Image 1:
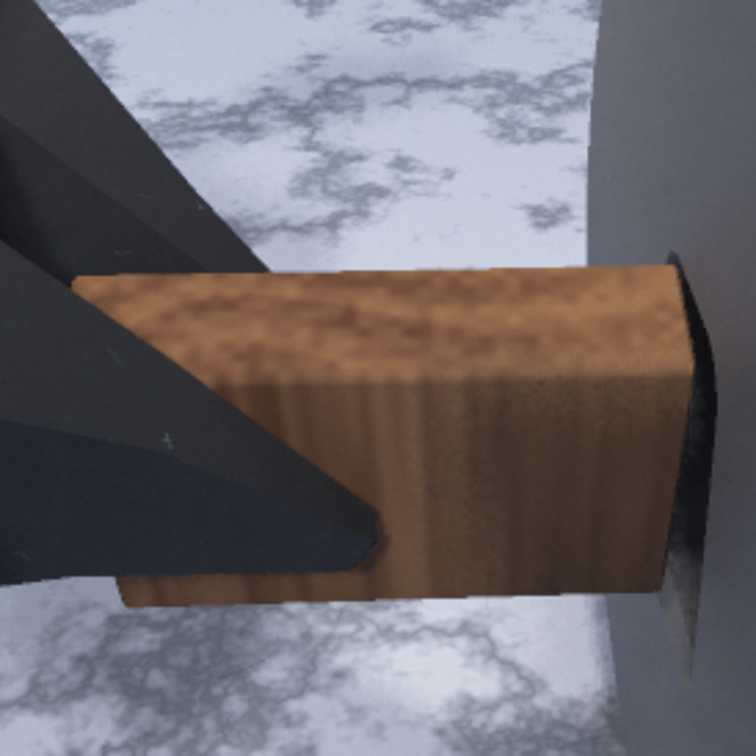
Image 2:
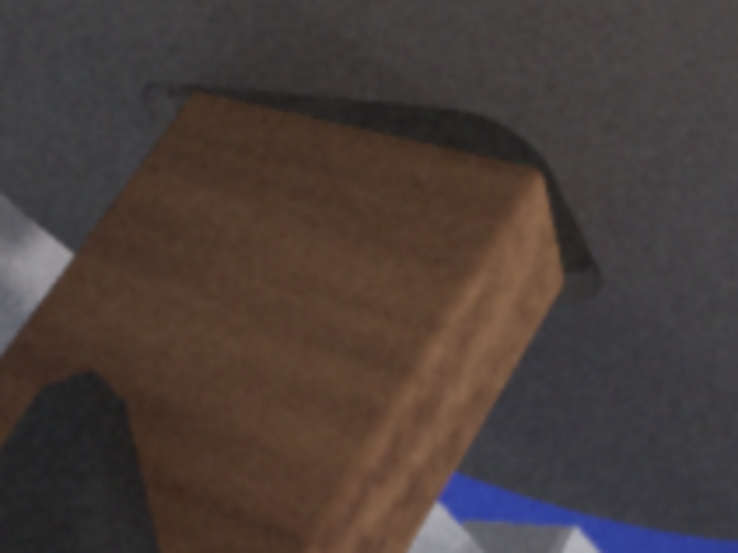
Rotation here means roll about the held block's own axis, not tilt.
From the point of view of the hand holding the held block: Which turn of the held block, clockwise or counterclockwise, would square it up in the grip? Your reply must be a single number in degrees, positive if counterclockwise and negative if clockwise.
+9.9

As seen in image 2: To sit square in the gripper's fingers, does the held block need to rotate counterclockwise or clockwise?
Counterclockwise

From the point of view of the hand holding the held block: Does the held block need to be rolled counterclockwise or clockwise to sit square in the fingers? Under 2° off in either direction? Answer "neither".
Counterclockwise
